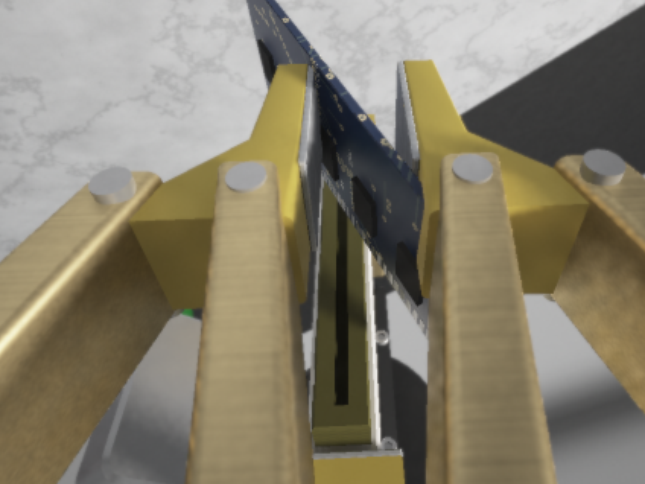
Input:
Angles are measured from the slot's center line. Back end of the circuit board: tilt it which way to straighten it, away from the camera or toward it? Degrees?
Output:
Away from the camera, 10°
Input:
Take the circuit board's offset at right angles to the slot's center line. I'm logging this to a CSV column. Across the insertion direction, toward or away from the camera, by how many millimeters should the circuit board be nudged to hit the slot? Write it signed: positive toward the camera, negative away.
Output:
2.7
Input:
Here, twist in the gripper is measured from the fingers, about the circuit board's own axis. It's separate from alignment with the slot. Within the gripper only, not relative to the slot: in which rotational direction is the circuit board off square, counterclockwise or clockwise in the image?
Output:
Counterclockwise
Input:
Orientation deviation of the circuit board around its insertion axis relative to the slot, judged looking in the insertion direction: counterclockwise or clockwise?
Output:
counterclockwise
